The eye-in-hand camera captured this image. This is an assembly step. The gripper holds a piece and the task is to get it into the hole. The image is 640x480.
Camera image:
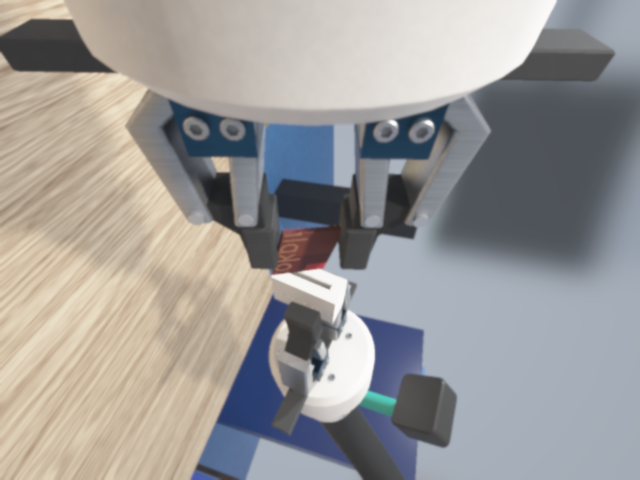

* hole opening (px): [309, 278]
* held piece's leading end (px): [298, 270]
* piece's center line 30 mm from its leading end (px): [313, 232]
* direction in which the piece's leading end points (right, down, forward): [-0.23, 0.52, 0.82]
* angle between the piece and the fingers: 14°
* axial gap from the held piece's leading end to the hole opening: 24 mm
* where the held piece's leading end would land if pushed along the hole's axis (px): [299, 296]
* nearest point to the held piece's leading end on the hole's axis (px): [309, 250]
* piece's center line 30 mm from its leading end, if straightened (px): [296, 225]

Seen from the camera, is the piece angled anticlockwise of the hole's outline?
Yes

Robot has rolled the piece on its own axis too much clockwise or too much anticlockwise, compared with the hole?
anticlockwise

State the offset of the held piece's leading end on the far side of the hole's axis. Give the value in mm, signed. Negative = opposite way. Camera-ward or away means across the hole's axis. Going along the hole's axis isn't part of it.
-11

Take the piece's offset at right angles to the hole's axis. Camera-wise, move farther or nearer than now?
Farther

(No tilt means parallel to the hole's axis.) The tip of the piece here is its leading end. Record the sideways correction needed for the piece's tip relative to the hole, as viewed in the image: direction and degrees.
Right, 12°

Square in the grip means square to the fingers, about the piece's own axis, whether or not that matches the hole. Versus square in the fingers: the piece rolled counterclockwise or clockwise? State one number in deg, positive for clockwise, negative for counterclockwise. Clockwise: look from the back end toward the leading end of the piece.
-15

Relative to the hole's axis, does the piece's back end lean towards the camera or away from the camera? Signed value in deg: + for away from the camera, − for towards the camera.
-6
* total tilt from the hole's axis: 14°
